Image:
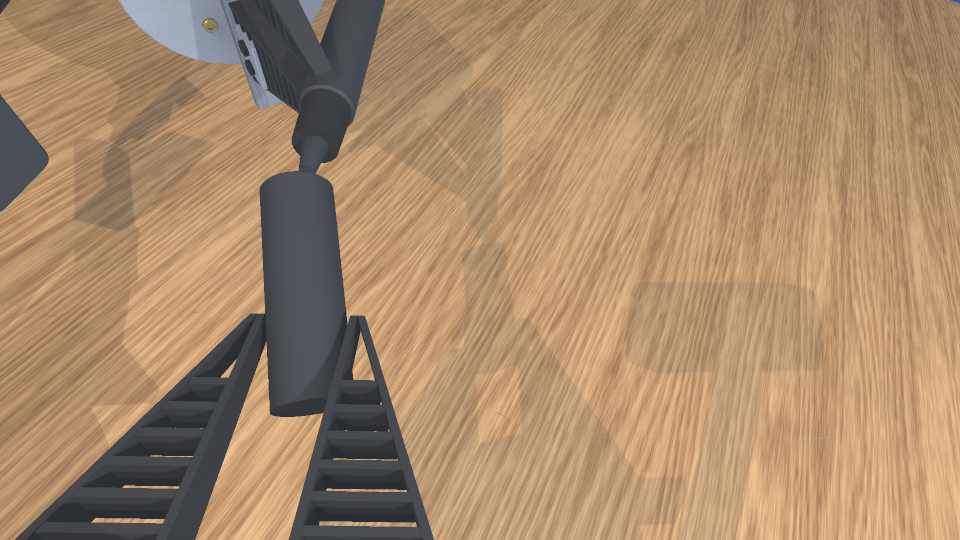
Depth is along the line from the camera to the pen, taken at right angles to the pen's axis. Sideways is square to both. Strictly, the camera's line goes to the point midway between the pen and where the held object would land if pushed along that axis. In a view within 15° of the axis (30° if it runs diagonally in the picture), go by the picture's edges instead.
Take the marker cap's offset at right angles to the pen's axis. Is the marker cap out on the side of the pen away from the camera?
No
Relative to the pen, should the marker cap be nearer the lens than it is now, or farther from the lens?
Farther
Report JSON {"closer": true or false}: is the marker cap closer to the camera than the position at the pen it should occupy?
{"closer": true}
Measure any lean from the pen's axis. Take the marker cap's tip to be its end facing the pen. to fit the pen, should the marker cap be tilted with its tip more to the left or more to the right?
right
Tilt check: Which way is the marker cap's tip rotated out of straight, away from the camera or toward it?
The tip is rotated 9° toward the camera.
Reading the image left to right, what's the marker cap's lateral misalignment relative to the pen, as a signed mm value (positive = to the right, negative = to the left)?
-1 mm
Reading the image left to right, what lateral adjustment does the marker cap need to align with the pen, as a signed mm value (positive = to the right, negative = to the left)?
+1 mm
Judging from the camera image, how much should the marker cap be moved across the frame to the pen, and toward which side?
1 mm toward the right
